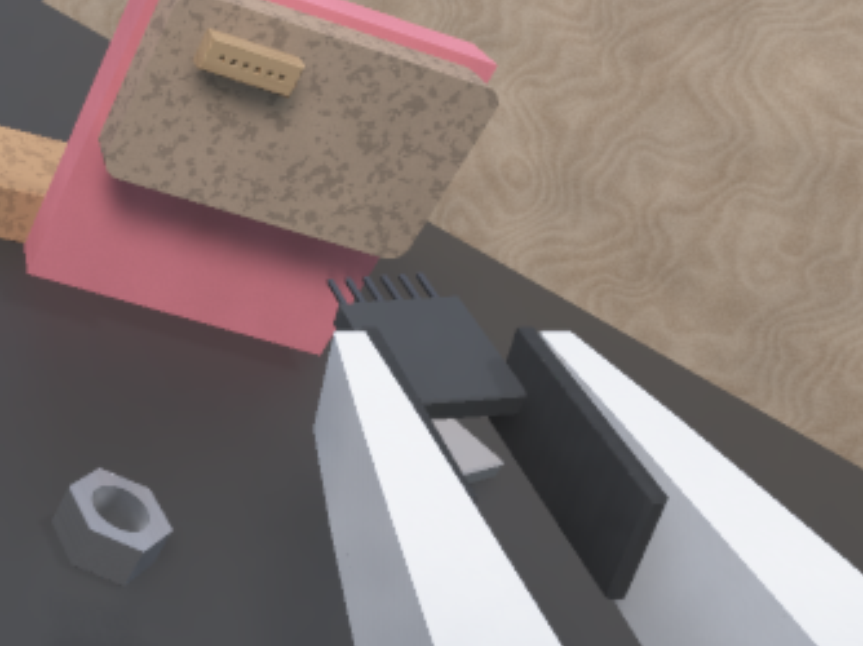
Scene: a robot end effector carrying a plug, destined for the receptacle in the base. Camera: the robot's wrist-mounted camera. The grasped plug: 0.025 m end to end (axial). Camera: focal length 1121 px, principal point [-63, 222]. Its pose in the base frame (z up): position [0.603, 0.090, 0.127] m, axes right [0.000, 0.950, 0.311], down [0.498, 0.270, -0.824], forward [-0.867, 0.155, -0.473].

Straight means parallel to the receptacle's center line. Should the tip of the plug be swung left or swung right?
It should be swung right.
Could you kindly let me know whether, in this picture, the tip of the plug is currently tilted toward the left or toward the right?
The tip is tilted toward the left.
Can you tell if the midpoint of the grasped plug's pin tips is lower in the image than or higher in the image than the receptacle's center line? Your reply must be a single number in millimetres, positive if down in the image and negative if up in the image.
0.5
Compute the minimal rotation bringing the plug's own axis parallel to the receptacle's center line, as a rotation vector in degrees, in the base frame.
[0, -5, -8]
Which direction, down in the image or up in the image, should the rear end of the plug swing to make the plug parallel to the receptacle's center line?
Up
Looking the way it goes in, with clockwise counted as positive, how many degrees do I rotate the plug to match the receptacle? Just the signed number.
+18
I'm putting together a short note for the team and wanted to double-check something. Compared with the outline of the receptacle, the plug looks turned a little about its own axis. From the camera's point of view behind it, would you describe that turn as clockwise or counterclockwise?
Counterclockwise
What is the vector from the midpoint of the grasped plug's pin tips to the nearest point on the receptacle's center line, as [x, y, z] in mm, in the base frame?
[0.0, 1.0, 0.9]
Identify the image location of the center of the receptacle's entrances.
[252, 68]
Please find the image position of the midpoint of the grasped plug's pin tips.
[374, 277]
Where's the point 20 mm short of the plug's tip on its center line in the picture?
[441, 382]
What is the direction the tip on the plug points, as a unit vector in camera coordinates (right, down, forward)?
[-0.10, -0.60, 0.79]
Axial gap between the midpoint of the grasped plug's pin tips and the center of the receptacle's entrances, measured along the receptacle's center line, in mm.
74.2 mm
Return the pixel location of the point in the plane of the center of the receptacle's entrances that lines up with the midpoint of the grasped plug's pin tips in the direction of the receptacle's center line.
[245, 71]
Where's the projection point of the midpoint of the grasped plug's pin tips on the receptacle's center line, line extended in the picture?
[384, 274]
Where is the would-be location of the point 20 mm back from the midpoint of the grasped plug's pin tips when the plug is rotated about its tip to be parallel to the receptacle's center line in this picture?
[430, 367]
